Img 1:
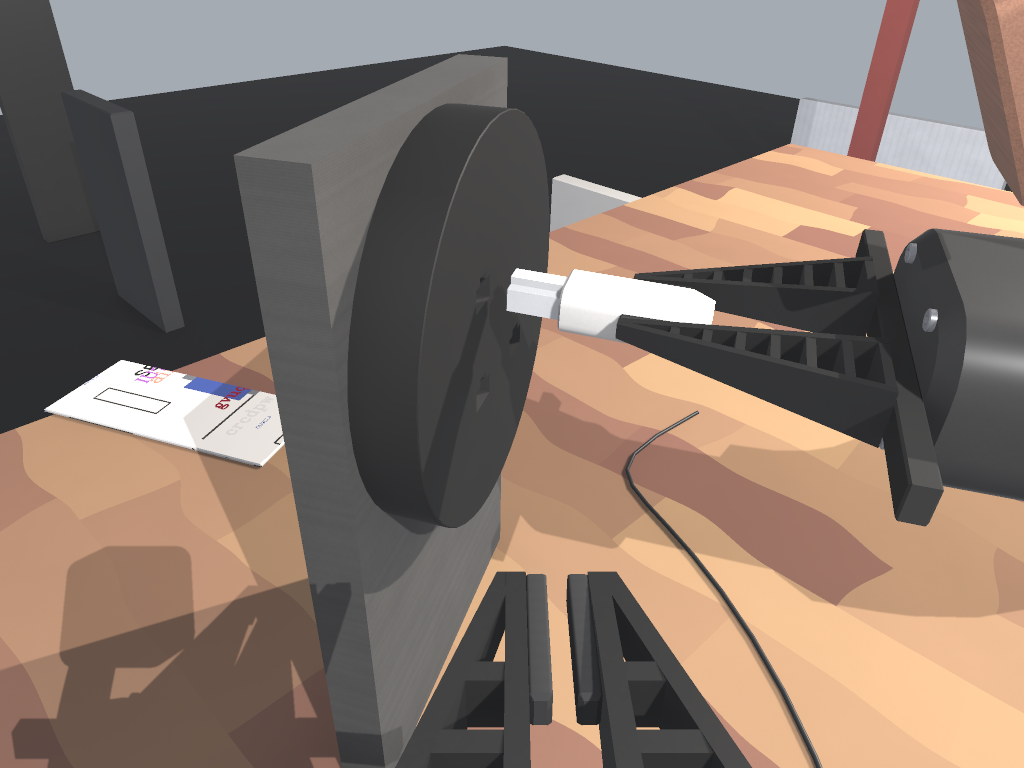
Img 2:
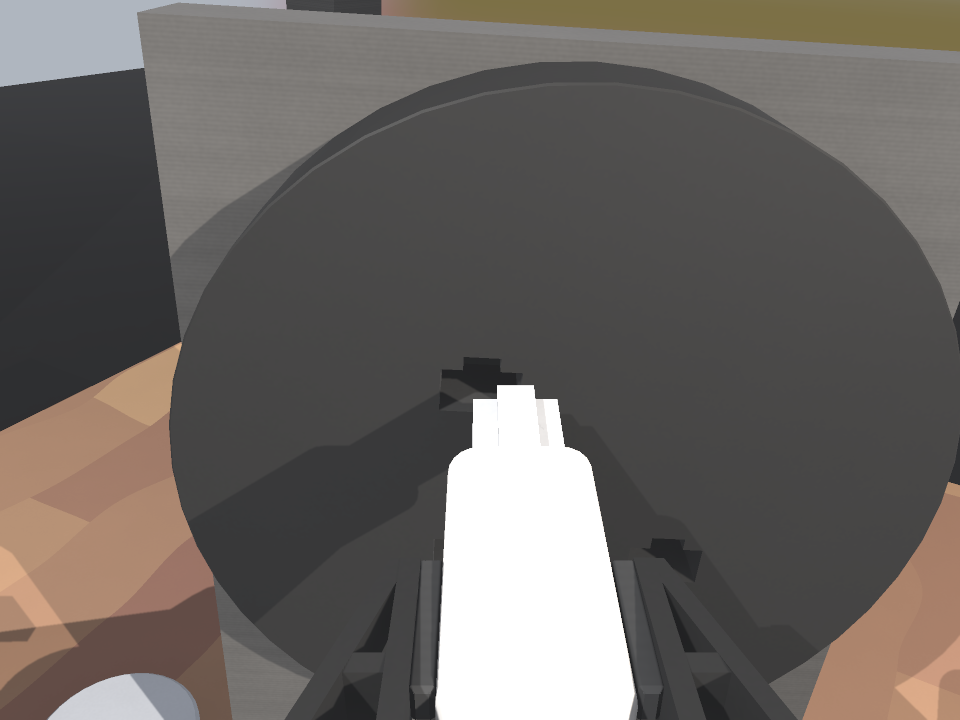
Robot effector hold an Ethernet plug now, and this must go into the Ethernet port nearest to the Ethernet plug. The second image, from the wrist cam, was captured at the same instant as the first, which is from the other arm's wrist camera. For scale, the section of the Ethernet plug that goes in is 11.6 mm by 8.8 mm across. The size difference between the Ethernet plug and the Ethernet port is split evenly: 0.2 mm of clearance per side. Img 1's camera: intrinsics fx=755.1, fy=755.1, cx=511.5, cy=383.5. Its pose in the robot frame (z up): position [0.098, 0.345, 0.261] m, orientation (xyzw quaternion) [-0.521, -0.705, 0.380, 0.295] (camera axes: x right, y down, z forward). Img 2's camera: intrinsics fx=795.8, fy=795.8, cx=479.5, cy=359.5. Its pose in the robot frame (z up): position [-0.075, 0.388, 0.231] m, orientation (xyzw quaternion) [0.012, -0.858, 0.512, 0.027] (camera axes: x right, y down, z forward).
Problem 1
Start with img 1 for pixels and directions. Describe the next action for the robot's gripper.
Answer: Twist the Ethernet plug 3° clockwise, as seen from its back end. Move the Ethernet plug 2 mm down in the image and 4 mm toward the camera. Then slide it straight in.
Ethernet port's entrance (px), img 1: (483, 294)
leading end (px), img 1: (512, 290)
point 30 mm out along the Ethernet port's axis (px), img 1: (591, 310)
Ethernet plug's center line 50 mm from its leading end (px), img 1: (695, 322)
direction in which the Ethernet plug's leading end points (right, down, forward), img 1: [-0.96, -0.20, 0.21]
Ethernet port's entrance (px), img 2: (480, 392)
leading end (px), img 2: (514, 417)
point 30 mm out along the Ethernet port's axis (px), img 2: (480, 525)
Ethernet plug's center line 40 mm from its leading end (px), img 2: (530, 651)
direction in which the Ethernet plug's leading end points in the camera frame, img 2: [0.00, -0.50, 0.86]
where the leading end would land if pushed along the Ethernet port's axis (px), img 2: (512, 392)
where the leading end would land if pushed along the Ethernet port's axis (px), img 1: (488, 286)

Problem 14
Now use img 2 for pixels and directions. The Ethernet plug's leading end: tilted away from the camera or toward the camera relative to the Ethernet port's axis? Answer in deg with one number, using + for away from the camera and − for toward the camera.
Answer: -2

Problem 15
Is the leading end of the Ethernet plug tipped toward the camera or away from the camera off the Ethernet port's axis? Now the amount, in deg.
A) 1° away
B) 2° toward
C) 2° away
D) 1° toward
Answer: B
